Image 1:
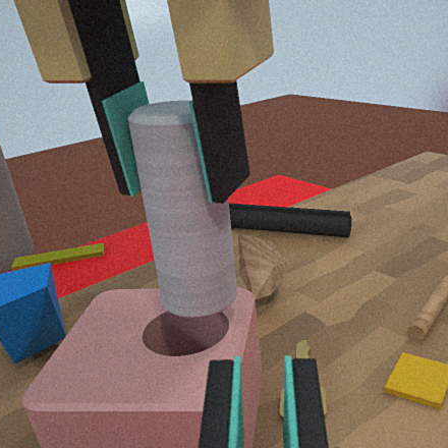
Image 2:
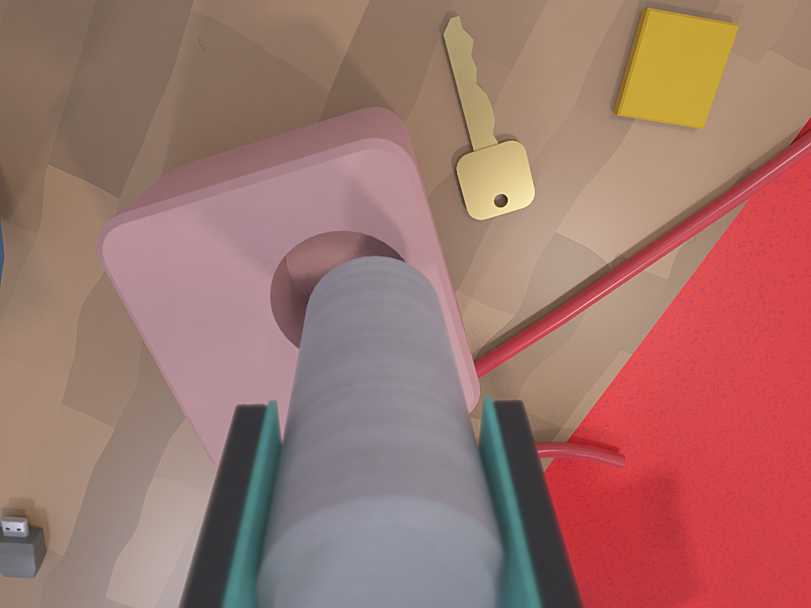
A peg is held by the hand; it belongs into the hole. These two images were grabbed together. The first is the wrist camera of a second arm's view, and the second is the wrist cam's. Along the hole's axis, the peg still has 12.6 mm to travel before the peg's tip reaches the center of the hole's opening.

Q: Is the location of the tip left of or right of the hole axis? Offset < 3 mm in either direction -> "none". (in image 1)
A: Right

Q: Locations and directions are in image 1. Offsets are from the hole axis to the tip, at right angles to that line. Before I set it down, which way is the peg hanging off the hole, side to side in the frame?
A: Right

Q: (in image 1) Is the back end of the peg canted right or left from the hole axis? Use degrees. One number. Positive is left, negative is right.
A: -1

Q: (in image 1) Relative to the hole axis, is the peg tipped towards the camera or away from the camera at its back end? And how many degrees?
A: Towards, 1°

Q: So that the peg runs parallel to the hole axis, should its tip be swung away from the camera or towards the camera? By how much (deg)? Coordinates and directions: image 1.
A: Towards, 1°
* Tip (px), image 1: (200, 300)
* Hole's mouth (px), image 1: (186, 329)
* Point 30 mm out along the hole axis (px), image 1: (173, 260)
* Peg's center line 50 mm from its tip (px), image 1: (182, 169)
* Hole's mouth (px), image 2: (344, 300)
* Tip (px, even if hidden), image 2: (374, 314)
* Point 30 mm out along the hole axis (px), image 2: (336, 371)
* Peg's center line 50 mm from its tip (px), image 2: (380, 483)
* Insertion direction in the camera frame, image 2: [-0.04, -0.42, 0.90]
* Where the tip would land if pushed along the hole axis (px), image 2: (374, 289)
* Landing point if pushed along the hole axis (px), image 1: (205, 327)

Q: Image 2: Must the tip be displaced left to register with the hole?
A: Yes

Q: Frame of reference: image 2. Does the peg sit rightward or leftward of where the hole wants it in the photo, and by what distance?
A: Rightward, 6.6 mm
